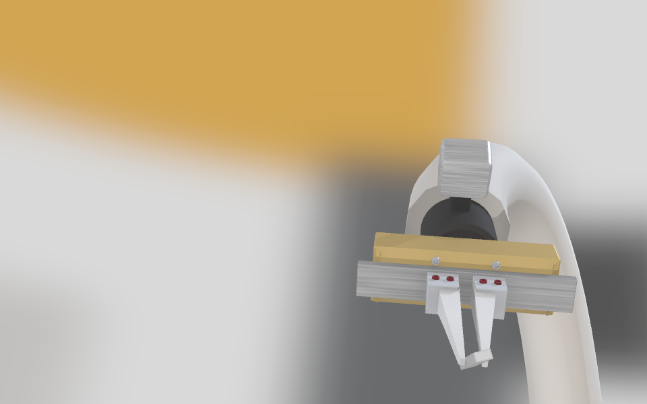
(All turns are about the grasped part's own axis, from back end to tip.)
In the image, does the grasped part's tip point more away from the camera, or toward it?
toward

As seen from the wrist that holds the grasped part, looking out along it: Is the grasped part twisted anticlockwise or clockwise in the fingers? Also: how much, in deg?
clockwise, 19 deg
